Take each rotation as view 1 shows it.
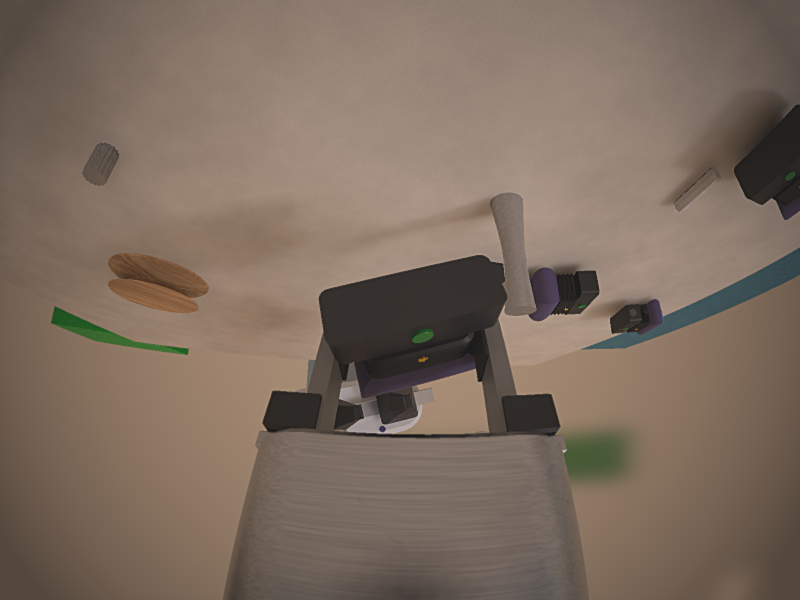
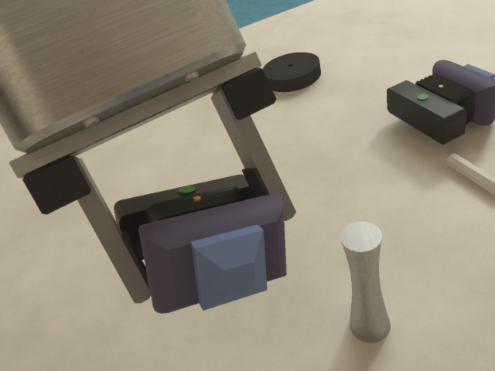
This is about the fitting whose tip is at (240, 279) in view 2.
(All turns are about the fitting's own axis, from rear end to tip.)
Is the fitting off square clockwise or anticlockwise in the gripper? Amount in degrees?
16.1° anticlockwise
